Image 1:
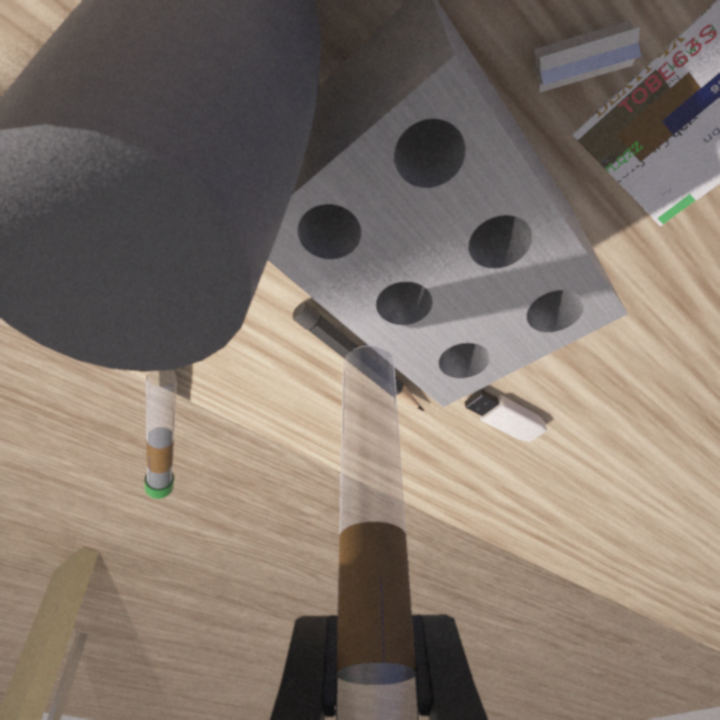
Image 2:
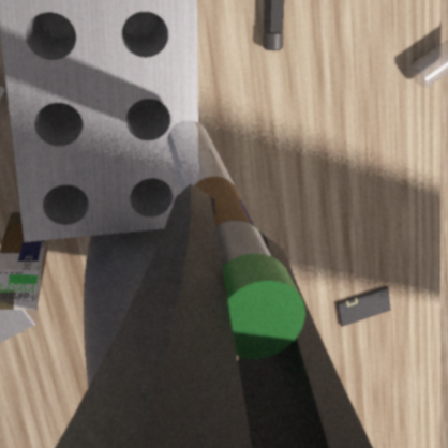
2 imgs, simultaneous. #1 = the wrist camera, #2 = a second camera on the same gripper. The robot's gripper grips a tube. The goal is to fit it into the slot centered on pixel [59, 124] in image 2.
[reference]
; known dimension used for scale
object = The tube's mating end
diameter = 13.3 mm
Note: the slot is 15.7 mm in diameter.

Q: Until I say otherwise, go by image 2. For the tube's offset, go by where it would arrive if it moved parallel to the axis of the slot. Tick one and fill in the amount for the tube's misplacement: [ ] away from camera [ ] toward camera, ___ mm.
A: Away from camera, 4 mm
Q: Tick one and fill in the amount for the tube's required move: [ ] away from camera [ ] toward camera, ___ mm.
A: Toward camera, 4 mm
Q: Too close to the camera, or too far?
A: Too far.
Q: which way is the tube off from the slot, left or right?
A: right
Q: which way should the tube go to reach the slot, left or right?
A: left
